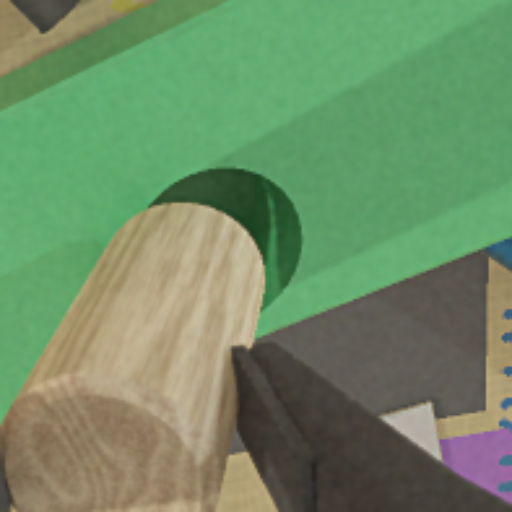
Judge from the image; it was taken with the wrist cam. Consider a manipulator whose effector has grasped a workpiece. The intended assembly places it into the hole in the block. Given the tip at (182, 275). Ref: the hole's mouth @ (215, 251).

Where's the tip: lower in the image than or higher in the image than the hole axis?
Lower

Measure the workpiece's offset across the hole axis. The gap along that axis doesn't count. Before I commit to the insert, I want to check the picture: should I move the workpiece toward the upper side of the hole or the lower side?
Move it toward the upper side in the picture.

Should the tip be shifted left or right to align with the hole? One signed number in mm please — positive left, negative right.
-7

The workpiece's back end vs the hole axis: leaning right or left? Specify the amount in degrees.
Left, 19°

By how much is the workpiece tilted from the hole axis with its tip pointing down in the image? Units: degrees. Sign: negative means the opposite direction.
-3

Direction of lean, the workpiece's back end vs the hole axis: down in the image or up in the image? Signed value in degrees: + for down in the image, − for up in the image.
3
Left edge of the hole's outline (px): (130, 250)
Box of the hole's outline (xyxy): [129, 167, 301, 329]
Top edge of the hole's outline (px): (227, 167)
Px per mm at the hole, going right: 5.4
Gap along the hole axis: 8 mm
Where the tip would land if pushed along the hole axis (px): (174, 261)
